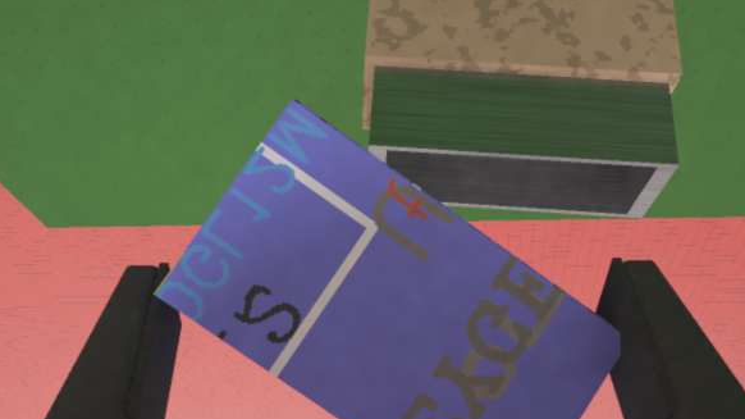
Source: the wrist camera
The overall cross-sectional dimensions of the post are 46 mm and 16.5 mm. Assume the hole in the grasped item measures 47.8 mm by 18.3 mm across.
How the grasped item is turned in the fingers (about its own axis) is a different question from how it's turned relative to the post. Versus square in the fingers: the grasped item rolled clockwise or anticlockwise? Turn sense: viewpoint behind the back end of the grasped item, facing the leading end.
clockwise

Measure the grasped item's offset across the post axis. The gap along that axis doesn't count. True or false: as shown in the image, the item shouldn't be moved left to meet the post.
True

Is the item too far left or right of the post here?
left

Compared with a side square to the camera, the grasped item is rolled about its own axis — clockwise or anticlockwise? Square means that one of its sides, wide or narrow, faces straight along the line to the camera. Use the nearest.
clockwise

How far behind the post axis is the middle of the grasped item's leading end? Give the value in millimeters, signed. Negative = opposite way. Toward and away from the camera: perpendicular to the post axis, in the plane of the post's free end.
-13.4

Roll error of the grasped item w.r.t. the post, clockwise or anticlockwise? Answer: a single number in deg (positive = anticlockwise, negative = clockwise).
-15

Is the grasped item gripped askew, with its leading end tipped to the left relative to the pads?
no

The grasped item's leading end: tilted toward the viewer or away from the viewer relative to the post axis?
toward

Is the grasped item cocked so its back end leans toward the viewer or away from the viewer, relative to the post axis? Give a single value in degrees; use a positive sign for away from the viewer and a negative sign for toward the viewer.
12

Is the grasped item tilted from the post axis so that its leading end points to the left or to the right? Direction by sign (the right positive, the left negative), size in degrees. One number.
32

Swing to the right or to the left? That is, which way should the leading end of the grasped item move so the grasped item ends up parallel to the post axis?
left

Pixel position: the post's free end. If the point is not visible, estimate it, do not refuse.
[512, 183]

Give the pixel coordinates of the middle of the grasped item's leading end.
[443, 227]

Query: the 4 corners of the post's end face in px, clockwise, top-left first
[368, 145], [679, 164], [641, 218], [366, 200]

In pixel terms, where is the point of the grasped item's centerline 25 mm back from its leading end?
[341, 379]

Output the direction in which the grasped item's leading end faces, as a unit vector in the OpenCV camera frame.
[0.56, -0.82, 0.10]

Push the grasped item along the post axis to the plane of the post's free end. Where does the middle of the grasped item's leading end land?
[445, 136]

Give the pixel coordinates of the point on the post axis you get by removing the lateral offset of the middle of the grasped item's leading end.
[513, 269]
